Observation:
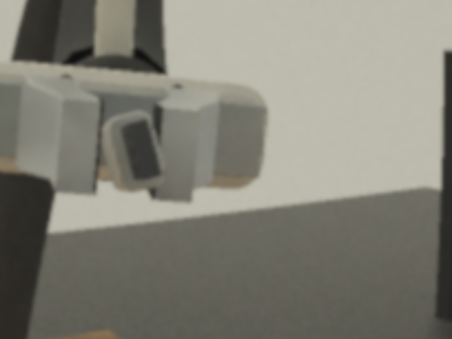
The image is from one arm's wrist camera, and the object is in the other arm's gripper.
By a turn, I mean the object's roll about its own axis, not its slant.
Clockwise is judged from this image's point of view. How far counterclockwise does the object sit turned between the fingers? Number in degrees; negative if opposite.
+19
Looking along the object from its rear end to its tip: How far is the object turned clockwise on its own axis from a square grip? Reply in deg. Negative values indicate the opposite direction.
+19
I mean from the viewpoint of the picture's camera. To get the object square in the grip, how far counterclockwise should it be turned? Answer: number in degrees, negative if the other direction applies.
-19
